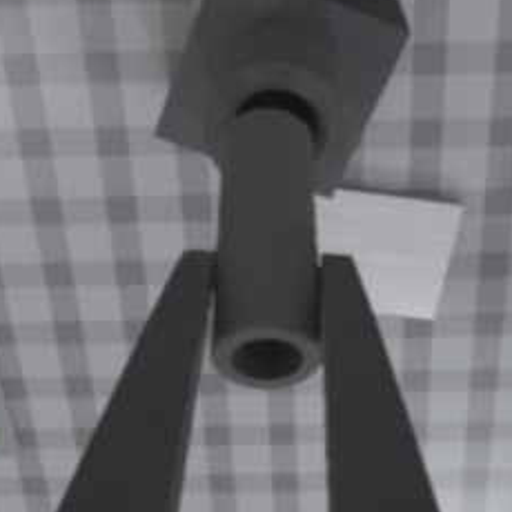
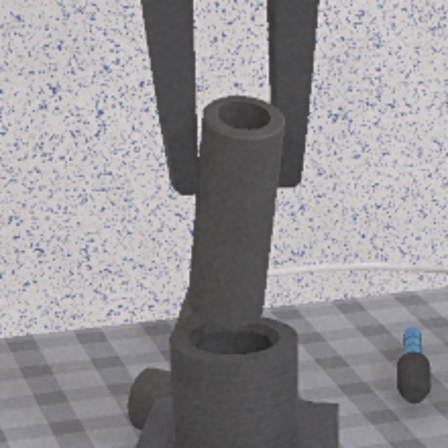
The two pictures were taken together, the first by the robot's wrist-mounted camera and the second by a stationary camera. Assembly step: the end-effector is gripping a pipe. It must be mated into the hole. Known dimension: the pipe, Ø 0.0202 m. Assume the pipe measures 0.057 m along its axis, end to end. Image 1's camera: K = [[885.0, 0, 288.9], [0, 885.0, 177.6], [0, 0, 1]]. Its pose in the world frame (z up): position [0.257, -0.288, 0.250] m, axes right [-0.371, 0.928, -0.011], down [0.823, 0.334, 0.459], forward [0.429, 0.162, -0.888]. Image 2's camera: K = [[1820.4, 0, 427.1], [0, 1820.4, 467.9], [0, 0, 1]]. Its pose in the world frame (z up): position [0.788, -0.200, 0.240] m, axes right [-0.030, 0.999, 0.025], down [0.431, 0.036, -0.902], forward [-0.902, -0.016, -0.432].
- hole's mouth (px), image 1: (275, 132)
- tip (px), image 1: (267, 143)
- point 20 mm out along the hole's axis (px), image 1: (273, 171)
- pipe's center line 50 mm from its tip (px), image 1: (267, 326)
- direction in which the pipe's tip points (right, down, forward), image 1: [-0.02, -0.70, 0.72]
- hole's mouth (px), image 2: (234, 337)
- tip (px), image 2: (225, 304)
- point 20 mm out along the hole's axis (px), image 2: (232, 265)
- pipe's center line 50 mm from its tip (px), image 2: (241, 141)
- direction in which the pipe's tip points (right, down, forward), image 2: [-0.15, 0.75, 0.65]
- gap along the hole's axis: 9.0 mm
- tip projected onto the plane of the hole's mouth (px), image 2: (226, 336)
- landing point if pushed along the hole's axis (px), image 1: (268, 127)

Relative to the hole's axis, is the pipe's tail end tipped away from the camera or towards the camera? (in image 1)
away

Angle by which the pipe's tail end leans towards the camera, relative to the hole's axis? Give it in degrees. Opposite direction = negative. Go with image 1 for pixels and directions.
-17

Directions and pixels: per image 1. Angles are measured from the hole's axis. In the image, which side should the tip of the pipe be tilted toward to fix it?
Right

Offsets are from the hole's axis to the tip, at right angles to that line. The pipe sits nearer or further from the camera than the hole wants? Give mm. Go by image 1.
Nearer, 1.3 mm.
